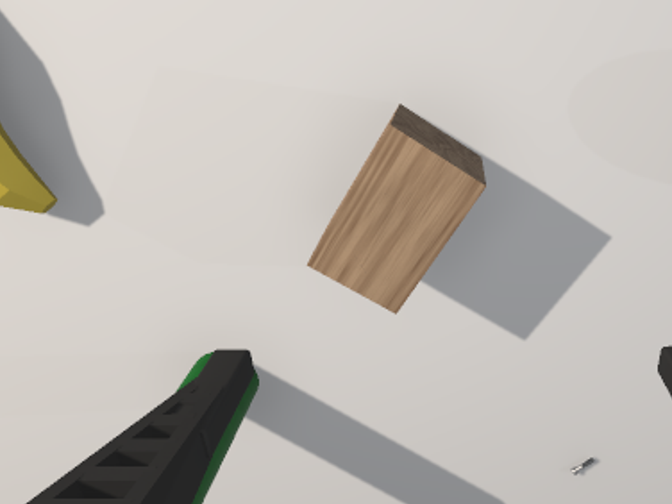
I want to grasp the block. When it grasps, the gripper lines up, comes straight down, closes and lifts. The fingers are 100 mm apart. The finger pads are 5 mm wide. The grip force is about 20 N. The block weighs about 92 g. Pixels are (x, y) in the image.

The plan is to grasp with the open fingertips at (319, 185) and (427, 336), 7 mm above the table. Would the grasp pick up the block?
No.
